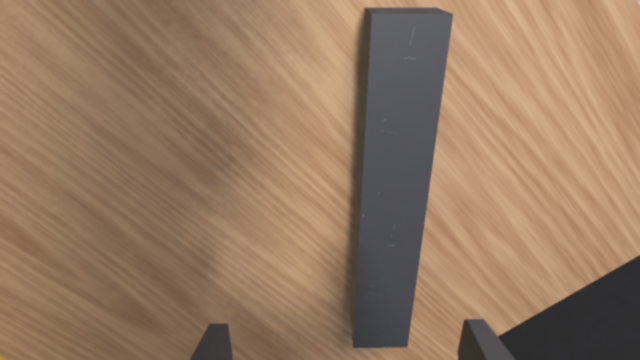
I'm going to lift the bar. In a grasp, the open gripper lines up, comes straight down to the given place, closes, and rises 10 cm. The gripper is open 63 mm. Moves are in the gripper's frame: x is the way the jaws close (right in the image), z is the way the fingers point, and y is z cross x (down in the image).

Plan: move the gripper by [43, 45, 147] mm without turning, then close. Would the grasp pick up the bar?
Yes.
